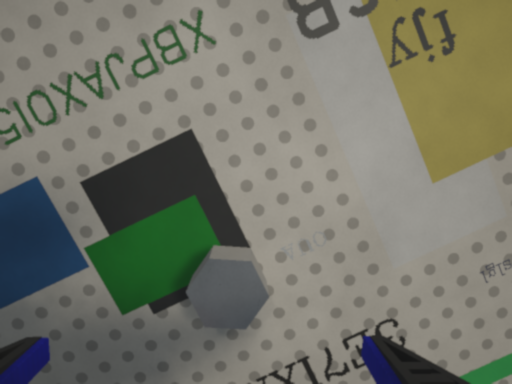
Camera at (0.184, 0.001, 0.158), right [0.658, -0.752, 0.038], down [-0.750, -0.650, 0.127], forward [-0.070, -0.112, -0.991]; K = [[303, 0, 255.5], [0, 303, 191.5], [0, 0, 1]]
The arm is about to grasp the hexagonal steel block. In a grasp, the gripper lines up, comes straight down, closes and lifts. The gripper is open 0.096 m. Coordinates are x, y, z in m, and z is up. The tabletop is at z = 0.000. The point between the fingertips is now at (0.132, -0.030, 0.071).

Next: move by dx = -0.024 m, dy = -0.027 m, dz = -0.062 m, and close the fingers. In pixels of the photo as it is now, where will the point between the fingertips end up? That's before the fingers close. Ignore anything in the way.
(231, 335)

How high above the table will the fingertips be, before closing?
0.009 m

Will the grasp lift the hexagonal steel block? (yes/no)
no
